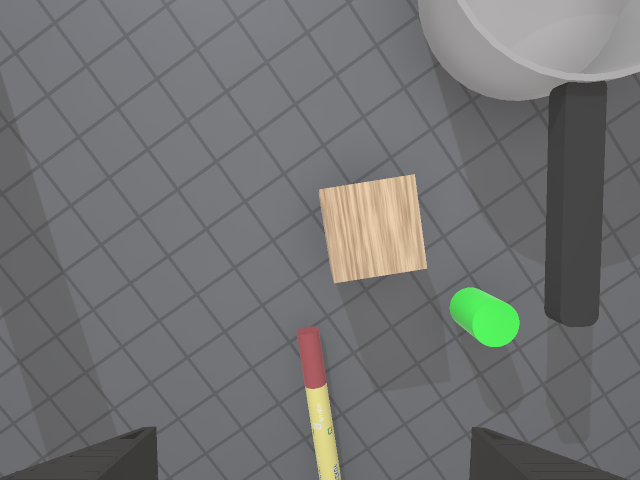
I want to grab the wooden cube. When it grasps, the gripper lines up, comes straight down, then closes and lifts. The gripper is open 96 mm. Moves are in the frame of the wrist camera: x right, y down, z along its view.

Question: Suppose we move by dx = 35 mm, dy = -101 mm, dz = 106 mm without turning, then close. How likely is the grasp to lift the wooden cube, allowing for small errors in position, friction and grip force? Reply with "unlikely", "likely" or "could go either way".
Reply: likely

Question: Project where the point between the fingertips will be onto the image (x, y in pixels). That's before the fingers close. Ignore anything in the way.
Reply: (375, 181)

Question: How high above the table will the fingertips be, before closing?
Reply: 39 mm
